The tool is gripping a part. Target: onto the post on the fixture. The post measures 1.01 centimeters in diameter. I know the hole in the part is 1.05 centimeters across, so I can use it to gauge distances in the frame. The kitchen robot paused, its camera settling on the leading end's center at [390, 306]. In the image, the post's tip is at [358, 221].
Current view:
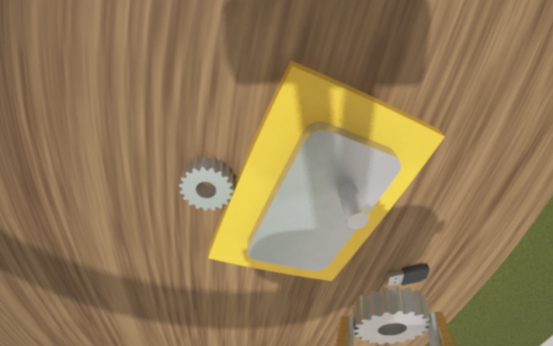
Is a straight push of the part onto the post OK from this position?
No. Tilt the part's tail end 12 deg right and 4 deg away from the camera, pivoting on its leading end. Shift the part 1 mm left and 2 mm toward the camera. Then slide it straight on.
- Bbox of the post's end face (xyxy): [347, 213, 368, 228]
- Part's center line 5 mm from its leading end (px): [391, 317]
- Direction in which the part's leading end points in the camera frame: [0.00, -0.61, 0.80]
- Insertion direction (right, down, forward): [-0.21, -0.60, 0.77]
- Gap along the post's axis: 44 mm
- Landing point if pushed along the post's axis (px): [360, 222]
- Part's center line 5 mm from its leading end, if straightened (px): [394, 317]
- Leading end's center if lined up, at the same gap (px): [387, 305]
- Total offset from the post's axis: 2 mm
